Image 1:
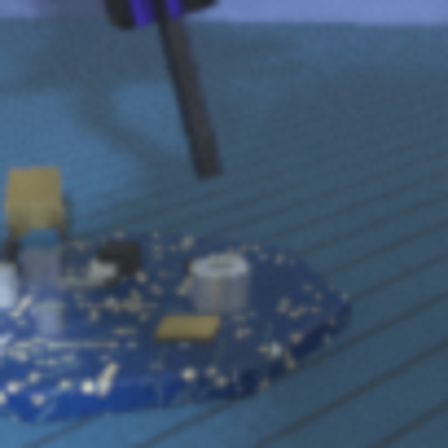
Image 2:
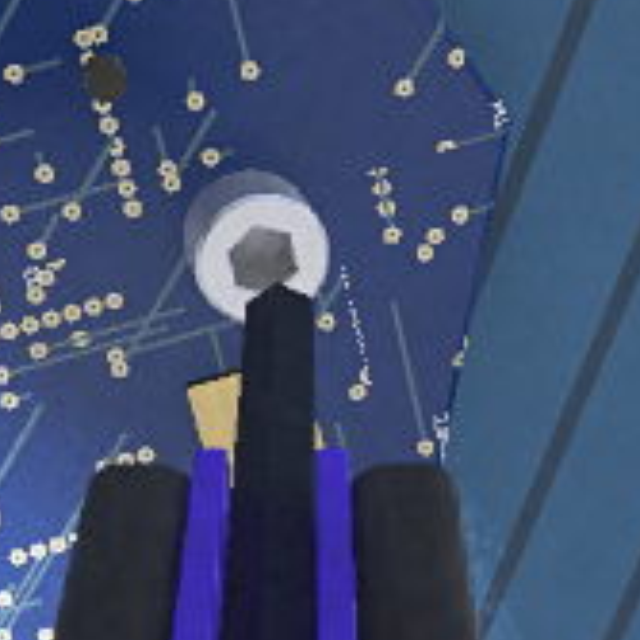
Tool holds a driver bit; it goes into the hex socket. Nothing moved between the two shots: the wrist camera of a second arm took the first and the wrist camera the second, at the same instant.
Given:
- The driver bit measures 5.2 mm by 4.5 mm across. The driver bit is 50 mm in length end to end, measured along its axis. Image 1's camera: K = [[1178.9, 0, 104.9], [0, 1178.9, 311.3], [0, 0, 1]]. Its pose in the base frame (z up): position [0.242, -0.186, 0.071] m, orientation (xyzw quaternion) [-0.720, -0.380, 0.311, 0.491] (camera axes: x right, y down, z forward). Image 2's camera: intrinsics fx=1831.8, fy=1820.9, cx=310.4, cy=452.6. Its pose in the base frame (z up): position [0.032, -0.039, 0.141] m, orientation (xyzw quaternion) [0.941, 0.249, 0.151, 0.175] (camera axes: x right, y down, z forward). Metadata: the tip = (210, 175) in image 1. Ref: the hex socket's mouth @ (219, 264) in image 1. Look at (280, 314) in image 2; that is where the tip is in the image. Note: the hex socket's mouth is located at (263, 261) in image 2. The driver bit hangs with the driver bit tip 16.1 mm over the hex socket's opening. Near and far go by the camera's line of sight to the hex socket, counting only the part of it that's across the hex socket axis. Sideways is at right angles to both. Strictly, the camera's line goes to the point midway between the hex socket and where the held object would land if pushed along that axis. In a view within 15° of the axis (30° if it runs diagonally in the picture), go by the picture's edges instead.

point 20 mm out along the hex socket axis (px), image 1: (214, 156)
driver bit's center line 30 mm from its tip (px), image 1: (167, 8)
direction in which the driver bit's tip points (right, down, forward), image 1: [0.27, 0.92, 0.27]
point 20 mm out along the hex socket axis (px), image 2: (315, 353)
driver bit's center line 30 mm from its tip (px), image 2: (272, 529)
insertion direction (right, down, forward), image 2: [-0.20, -0.40, 0.89]
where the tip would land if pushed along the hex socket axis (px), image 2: (242, 244)
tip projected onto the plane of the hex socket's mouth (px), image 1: (214, 261)
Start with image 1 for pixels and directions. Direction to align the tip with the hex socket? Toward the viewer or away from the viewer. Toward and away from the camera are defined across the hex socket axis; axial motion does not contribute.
toward
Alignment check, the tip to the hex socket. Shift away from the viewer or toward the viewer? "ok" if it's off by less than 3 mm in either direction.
ok
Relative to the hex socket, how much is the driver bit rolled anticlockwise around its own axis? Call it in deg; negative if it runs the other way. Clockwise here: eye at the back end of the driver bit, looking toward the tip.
-8
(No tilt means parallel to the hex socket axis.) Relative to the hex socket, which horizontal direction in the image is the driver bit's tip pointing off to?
Right
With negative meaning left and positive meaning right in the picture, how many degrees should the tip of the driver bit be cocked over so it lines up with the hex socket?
-12°
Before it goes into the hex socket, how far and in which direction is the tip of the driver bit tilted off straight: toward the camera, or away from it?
2° toward the camera
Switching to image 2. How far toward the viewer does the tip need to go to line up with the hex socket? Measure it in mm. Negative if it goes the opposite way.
-2.1
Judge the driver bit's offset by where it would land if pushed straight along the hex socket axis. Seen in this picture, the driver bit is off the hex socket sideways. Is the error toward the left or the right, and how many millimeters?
Toward the left, 0.8 mm
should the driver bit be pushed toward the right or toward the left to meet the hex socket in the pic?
toward the right
